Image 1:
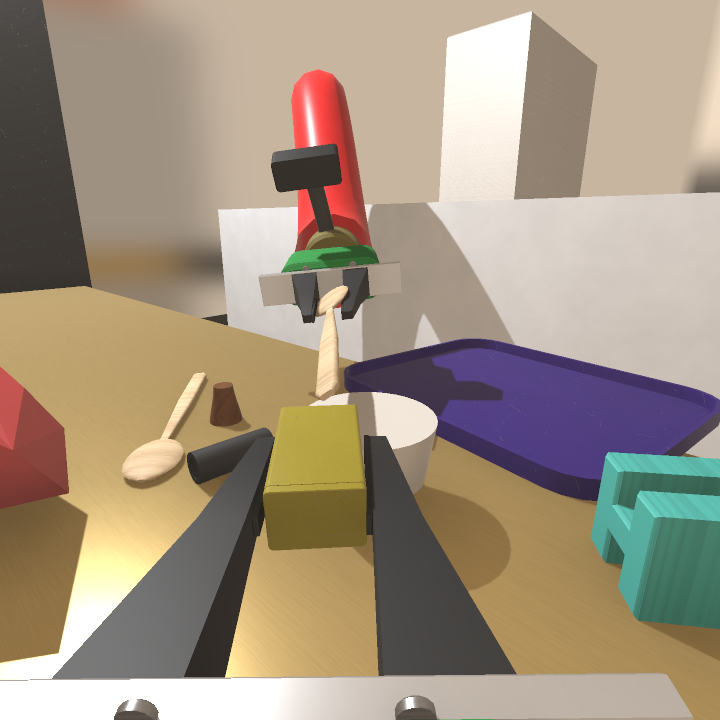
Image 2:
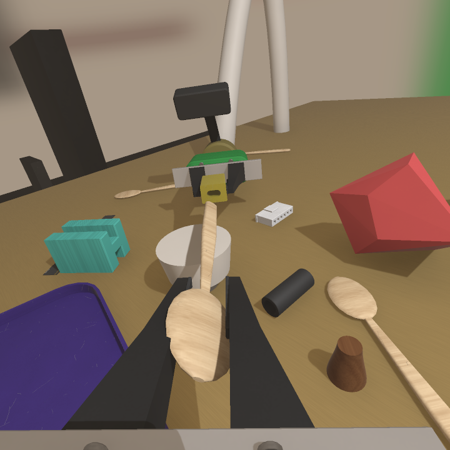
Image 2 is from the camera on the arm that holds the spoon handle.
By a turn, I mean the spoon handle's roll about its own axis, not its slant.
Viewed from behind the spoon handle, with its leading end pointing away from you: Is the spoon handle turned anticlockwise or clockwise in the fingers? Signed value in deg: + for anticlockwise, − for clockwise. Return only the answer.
-31
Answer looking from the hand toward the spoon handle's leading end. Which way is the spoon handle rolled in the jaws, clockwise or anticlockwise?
Clockwise
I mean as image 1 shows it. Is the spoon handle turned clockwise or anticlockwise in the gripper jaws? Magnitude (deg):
31 degrees anticlockwise
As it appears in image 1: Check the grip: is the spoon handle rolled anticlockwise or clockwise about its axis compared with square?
Anticlockwise
